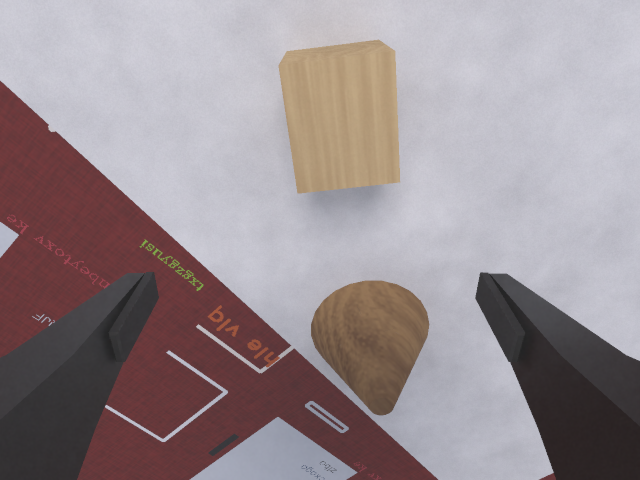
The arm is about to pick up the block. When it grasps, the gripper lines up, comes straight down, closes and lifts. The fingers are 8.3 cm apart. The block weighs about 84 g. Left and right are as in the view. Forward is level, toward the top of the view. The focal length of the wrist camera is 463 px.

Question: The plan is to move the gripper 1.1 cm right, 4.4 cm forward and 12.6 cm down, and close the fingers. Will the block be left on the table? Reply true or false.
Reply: false

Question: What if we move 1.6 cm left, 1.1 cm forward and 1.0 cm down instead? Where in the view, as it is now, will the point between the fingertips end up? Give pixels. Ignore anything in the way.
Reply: (257, 229)

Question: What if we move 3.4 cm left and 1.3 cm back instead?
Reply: (190, 324)

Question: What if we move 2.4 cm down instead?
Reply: (317, 242)

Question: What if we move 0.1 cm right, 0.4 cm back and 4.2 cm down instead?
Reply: (320, 227)

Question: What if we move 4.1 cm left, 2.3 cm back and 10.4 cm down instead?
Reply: (232, 206)

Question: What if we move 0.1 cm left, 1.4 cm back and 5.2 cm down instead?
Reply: (314, 238)

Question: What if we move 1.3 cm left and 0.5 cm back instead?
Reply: (267, 300)

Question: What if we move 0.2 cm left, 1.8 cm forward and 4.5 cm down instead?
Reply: (311, 162)
